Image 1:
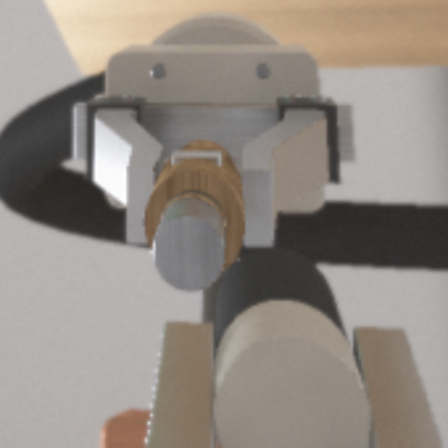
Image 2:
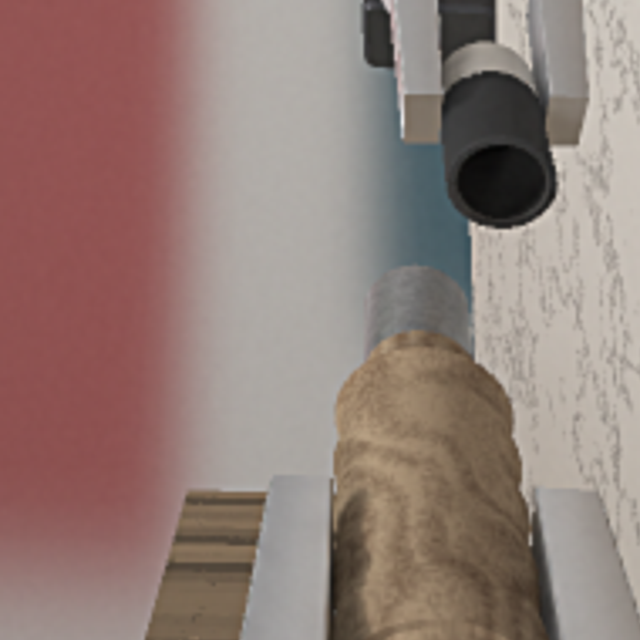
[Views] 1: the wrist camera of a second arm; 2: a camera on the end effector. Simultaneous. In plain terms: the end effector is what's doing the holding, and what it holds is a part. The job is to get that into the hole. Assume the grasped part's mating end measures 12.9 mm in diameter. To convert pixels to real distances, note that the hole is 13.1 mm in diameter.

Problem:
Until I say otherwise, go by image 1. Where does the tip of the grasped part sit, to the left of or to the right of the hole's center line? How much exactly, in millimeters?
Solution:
13 mm left
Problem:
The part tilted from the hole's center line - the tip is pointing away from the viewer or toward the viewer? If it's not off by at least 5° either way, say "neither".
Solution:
neither
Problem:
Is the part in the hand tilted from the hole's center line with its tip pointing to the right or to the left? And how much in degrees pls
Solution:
0.9° left
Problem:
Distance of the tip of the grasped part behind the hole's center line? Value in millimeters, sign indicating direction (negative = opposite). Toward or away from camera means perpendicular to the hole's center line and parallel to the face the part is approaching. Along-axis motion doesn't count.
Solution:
2
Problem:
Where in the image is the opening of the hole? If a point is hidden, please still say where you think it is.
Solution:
x=276, y=309
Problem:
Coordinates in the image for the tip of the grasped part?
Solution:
x=188, y=253
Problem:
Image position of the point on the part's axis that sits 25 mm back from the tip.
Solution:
x=195, y=214
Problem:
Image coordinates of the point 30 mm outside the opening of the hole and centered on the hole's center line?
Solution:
x=266, y=240
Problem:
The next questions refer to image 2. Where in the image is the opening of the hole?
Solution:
x=501, y=184
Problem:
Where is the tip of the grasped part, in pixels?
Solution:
x=416, y=305
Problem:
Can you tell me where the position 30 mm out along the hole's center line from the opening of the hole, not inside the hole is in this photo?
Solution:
x=526, y=332
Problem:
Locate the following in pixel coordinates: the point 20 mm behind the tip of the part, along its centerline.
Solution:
x=424, y=433
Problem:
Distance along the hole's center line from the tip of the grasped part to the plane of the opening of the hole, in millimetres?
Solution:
28 mm
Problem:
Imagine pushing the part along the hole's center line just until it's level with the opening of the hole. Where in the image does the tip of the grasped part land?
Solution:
x=410, y=171
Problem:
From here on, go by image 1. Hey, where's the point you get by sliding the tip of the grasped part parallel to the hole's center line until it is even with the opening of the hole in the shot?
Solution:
x=179, y=320
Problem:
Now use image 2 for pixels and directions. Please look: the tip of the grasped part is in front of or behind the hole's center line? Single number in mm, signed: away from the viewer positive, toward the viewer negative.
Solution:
-3
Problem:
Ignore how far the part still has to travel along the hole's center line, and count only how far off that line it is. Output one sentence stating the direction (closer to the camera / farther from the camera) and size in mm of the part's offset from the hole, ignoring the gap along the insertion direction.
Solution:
The part is 3 mm closer to the camera.
